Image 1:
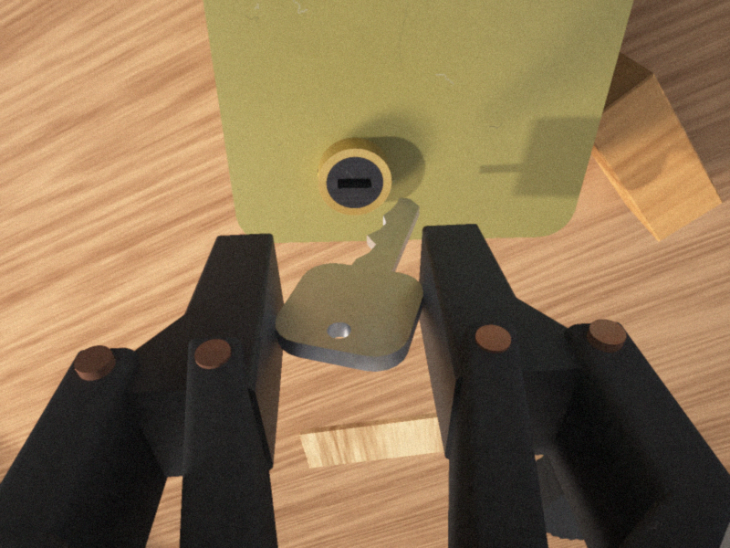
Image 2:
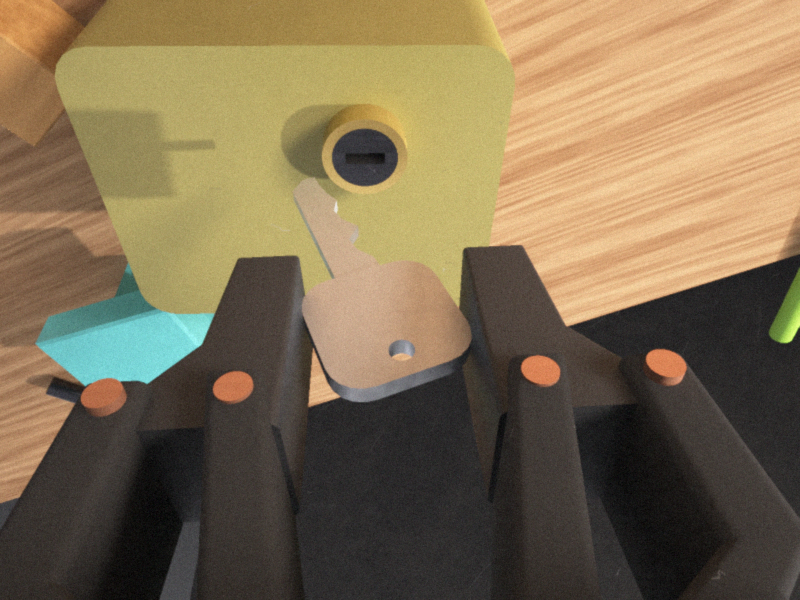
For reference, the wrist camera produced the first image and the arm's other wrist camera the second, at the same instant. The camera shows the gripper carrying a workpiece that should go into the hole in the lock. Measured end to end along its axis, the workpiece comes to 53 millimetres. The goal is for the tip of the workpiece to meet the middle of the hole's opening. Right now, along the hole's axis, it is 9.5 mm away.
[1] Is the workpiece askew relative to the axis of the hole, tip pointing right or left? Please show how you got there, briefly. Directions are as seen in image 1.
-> Tip at (404,202)
50 mm back along its center line: (336,343)
If it were straight, that would be at (439,354)
The difference has a component of 100.6 px left
At about 6.1 px/mm, that's 100.6 / 6.1 = 16.5 mm
Its back end leans asin(16.5 / 50) = 19° that way, so its tip points right
So: right
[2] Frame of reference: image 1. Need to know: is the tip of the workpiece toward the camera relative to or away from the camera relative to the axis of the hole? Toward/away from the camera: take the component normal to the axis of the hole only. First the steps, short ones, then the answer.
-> Image 1: tip at (404,202), hole at (354,183)
Image 2: tip at (309,183), hole at (365,158)
Let g be the gap along the axis, d the offset away from image 1's camera, and s the offset to the right in image 1
s ≈ 11.2 mm
In image 1 it looks 5.5 mm out along the axis: 0.46 g + 0.88 d - 0.08 s = 5.5
In image 2 it looks 4.8 mm out along the axis: 0.53 g - 0.84 d + 0.14 s = 4.8
Solving: g = 9.6 mm, d = 2.2 mm
So: away
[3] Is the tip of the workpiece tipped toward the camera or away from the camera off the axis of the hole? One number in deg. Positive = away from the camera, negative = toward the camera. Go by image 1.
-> 4
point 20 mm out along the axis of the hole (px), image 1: (358,225)
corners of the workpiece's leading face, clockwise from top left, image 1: (399,197), (410,198), (409,207), (399,206)
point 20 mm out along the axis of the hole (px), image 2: (366,215)
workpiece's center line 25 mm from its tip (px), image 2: (350,260)
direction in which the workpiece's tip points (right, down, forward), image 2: [-0.38, -0.66, 0.64]
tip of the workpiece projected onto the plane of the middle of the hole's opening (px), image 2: (311,157)
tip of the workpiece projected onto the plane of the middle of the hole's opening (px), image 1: (400,183)
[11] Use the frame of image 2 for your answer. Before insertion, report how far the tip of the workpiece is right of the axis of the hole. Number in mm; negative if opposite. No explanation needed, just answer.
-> -11.4
